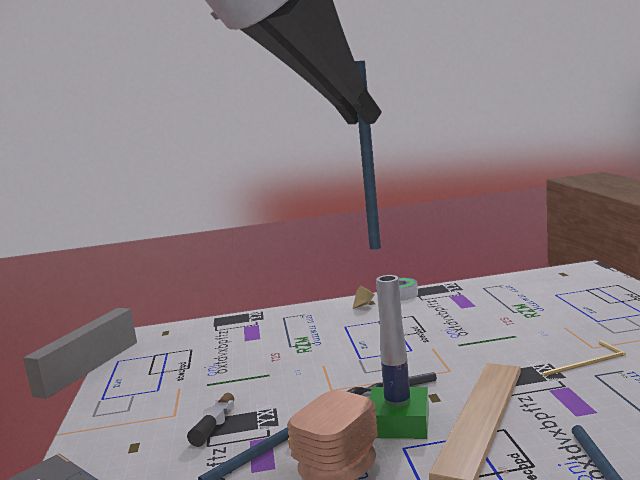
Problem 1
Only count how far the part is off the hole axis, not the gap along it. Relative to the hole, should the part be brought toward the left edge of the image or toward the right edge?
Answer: It should be brought toward the right edge.

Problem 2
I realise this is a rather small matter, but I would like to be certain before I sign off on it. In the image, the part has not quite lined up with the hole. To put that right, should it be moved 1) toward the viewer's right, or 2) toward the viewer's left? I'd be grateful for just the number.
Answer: 1
